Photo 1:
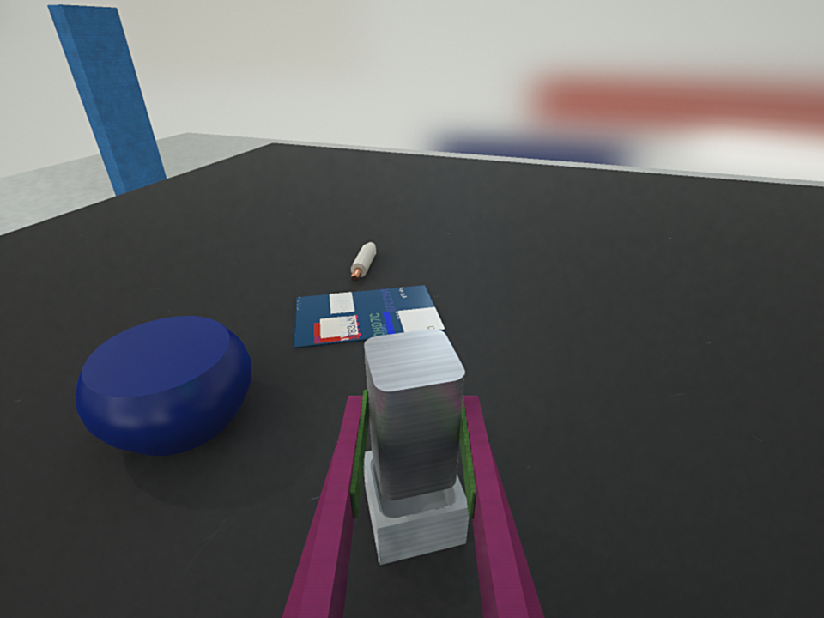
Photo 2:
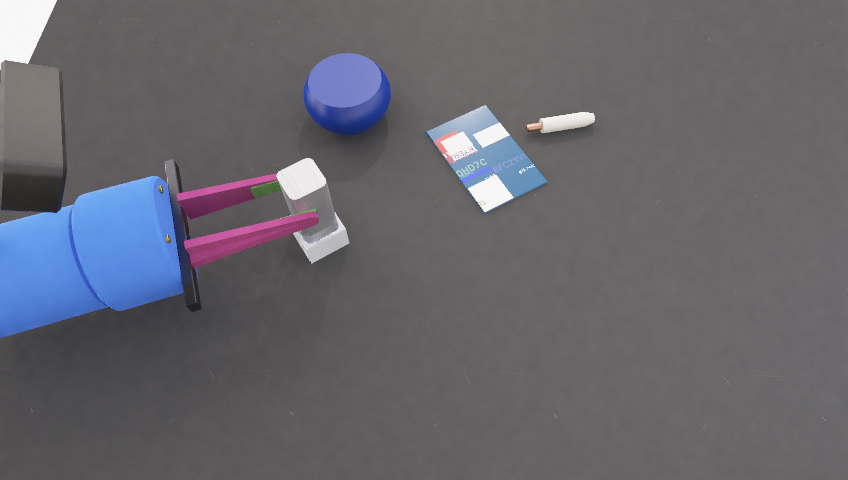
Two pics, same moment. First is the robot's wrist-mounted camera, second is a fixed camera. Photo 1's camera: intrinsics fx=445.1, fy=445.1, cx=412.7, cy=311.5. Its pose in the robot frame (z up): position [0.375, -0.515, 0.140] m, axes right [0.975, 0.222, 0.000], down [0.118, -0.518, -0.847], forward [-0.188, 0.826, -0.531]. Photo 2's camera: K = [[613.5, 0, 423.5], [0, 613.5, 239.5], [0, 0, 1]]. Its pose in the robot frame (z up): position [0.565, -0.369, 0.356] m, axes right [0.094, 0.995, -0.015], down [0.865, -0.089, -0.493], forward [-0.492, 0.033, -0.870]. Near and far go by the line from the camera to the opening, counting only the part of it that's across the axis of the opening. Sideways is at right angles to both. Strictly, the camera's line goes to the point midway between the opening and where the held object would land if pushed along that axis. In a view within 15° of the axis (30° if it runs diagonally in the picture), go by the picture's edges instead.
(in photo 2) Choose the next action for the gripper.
It's lined up and straight, so push it straight in.

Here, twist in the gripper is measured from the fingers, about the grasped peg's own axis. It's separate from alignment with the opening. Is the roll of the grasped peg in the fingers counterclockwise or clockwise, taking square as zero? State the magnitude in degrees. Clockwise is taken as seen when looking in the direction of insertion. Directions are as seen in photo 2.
14° counterclockwise

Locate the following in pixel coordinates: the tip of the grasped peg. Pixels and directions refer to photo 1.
(412, 463)

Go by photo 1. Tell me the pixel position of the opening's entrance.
(412, 478)

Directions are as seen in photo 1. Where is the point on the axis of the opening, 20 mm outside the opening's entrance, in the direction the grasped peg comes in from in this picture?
(412, 434)

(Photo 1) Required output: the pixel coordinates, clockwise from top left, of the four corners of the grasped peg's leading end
(369, 442), (437, 429), (459, 486), (383, 503)

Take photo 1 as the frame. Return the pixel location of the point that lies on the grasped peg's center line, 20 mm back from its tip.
(412, 416)

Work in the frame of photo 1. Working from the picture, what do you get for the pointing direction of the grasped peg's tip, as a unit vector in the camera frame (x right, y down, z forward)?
[0.00, 0.85, 0.53]

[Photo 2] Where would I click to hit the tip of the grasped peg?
(313, 216)

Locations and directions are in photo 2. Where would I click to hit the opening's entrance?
(315, 222)

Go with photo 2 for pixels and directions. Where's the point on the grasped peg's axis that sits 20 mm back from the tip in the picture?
(308, 199)

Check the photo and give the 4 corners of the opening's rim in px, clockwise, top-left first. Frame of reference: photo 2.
(291, 218), (323, 201), (340, 227), (307, 244)

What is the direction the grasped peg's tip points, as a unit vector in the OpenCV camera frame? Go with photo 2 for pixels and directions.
[0.01, 0.49, 0.87]

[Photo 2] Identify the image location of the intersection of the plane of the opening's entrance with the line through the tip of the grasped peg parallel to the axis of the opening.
(315, 222)

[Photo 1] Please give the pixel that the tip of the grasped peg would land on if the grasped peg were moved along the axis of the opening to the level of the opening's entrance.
(412, 478)

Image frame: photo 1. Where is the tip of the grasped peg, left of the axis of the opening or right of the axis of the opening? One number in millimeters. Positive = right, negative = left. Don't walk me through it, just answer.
-0.1

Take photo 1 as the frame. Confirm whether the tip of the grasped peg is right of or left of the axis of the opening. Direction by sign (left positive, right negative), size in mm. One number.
0.1
